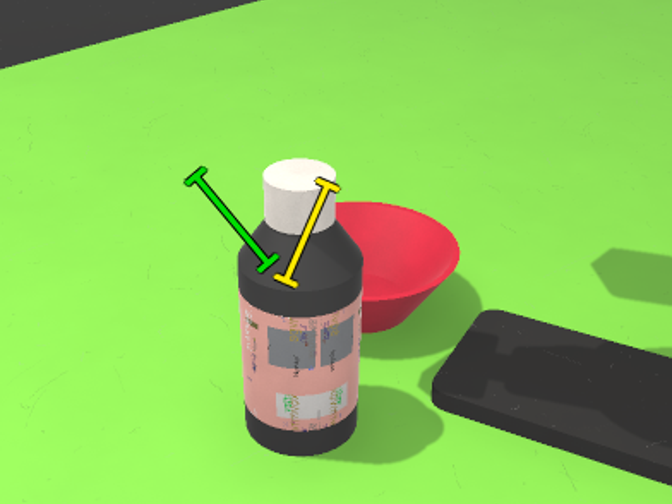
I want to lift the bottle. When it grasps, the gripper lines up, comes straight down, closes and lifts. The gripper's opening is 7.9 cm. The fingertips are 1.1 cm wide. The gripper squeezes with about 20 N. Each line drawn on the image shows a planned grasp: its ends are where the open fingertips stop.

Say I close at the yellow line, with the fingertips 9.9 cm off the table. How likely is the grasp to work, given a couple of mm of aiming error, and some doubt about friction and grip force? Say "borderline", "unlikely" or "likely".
likely
